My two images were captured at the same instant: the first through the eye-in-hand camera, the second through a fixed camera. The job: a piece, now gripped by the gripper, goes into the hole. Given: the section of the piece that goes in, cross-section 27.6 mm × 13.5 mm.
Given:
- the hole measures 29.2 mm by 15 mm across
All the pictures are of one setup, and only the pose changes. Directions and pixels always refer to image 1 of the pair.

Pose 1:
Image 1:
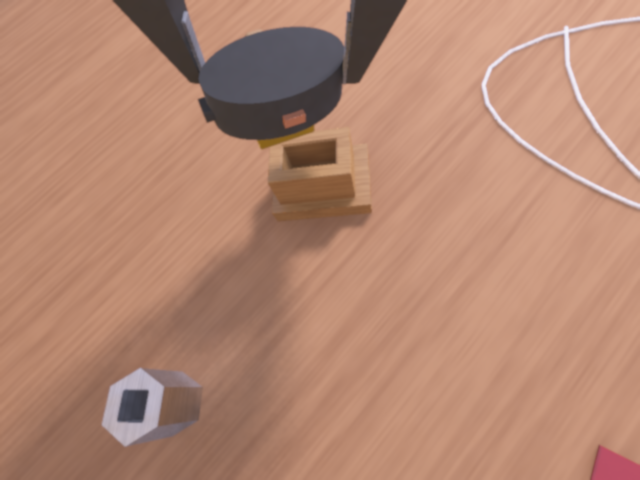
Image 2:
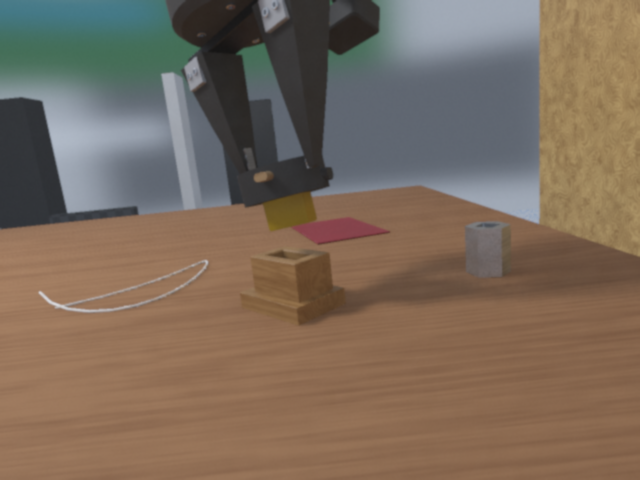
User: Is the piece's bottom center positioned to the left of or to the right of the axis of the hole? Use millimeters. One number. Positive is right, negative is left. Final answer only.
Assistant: -7.7
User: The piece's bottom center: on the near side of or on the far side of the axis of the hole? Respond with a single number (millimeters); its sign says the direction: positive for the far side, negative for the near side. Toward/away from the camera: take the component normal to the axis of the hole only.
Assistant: +3.0
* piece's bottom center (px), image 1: (283, 131)

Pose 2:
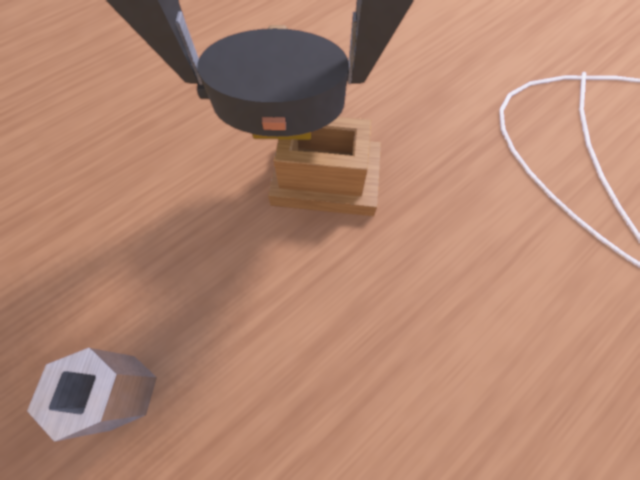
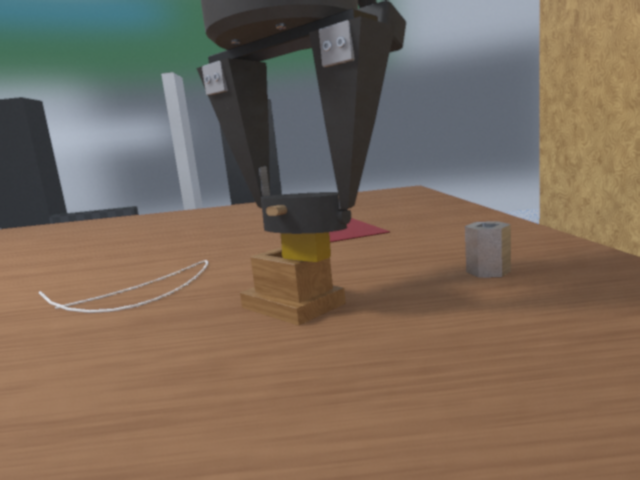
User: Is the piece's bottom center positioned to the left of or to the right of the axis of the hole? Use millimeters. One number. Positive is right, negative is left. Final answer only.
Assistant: -19.5
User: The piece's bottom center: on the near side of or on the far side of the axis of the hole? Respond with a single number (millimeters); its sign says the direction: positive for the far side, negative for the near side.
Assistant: +7.4
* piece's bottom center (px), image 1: (282, 128)

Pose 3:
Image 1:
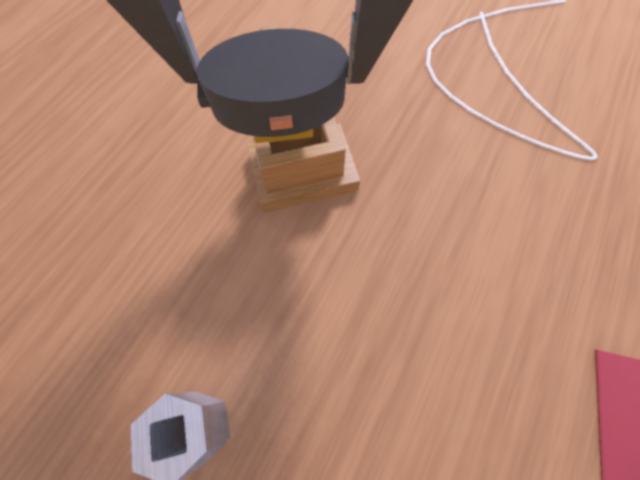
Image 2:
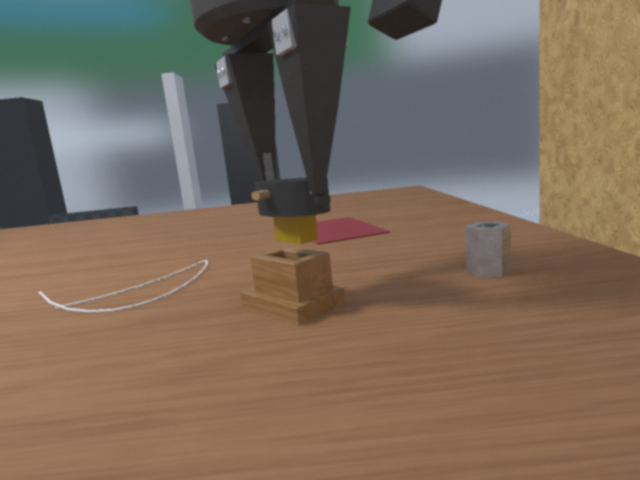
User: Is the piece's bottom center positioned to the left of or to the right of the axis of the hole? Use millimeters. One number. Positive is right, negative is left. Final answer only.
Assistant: -6.2
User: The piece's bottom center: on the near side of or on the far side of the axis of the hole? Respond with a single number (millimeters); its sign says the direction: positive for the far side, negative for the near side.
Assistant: -2.9
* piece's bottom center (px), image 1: (283, 129)

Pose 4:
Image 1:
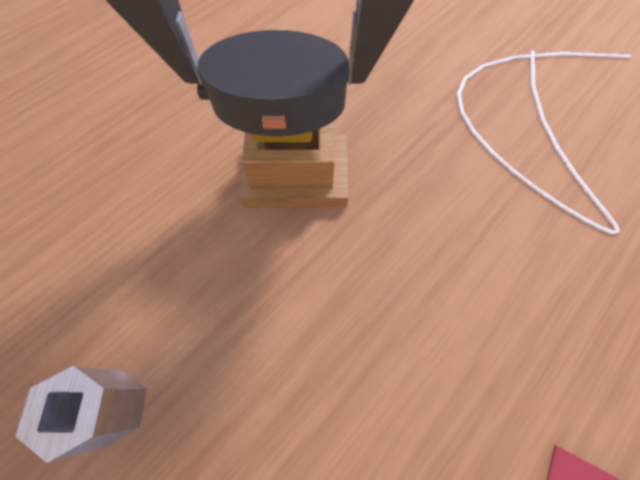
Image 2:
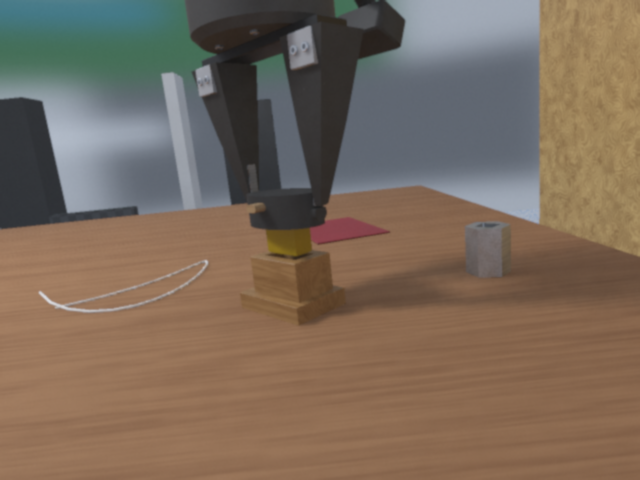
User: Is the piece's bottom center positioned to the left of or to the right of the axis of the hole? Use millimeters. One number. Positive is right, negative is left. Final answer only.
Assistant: -2.5
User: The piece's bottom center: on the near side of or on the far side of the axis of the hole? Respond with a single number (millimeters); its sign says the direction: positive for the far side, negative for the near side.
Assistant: +1.6
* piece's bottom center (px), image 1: (283, 131)
